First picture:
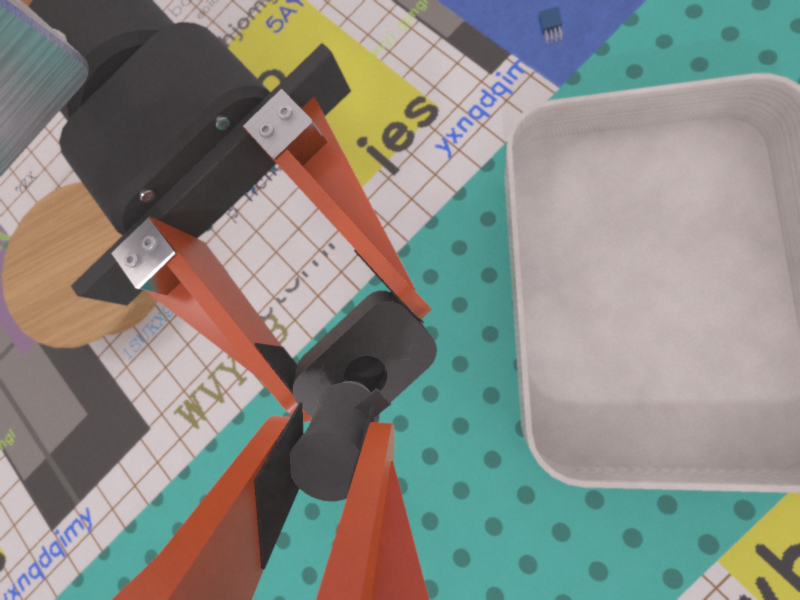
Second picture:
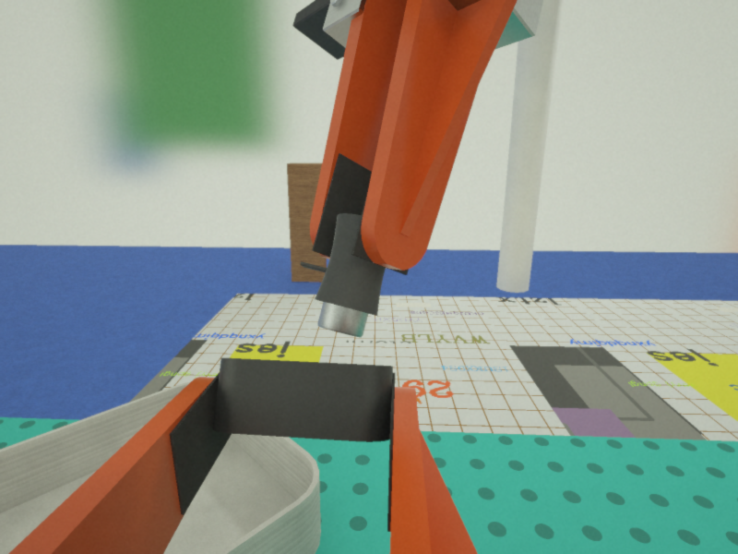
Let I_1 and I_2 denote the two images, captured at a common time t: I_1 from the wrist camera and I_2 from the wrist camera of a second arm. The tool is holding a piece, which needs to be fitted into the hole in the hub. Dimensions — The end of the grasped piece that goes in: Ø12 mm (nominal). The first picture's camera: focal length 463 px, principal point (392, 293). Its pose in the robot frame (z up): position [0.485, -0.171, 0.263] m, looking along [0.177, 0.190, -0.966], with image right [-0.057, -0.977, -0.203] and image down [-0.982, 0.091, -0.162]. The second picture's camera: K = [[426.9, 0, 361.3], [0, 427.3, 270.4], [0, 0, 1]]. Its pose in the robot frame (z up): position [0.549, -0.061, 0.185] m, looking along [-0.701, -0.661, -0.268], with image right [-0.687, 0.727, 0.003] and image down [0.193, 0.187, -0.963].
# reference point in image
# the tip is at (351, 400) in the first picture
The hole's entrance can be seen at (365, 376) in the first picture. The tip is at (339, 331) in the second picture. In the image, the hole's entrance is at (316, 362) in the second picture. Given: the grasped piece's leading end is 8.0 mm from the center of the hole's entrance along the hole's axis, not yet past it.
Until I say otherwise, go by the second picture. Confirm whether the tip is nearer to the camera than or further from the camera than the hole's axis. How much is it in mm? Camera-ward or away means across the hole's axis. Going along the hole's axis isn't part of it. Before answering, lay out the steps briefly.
The second picture: tip at (339, 331), hole at (316, 362)
The first picture: tip at (351, 400), hole at (365, 376)
Let g be the gap along the axis, d the offset away from the second picture's camera, and s the offset to the right in the second picture
s ≈ 5.4 mm
In the second picture it looks 8.0 mm out along the axis: 1.0 g - 0.01 d = 8.0
In the first picture it looks 5.4 mm out along the axis: 0.38 g + 0.7 d + 0.61 s = 5.4
Solving: g = 8.0 mm, d = -1.3 mm
=> Nearer, 1.3 mm
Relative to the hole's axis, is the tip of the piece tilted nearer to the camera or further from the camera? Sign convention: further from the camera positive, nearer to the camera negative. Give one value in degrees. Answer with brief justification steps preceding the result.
Tip at (339, 331)
10 mm back along its center line: (349, 293)
If it were straight, that would be at (341, 292)
The difference has a component of 0.9 px nearer to the camera
At about 0.67 px/mm, that's 0.9 / 0.67 = 1.3 mm
Its tail end leans asin(1.3 / 10) = 7° that way, so its tip points further from the camera
=> 7
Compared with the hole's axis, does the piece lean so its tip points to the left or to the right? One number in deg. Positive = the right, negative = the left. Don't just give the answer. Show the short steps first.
Tip at (339, 331)
10 mm back along its center line: (349, 293)
If it were straight, that would be at (341, 292)
The difference has a component of 7.6 px to the right
At about 3.86 px/mm, that's 7.6 / 3.86 = 2.0 mm
Its tail end leans asin(2.0 / 10) = 12° that way, so its tip points to the left
=> -12
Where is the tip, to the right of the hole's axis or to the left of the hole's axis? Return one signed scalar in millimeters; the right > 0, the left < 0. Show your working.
Tip at (339, 331), hole at (316, 362)
Gap along the axis ≈ 8.0 mm
Pushed straight in, it lands at (337, 363)
Its miss has a component of 21.5 px to the right
Scale that way ≈ 3.98 px/mm
Offset = 21.5 / 3.98 = 5.4 mm
=> 5.4
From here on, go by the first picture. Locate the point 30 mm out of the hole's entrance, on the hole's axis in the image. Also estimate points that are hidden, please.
(376, 427)
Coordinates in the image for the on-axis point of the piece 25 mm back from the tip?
(330, 457)
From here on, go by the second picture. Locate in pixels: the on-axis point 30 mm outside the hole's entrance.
(324, 248)
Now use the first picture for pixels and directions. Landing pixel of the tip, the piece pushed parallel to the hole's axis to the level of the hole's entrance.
(350, 388)
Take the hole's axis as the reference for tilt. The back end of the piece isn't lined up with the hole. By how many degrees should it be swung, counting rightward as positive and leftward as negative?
+14°
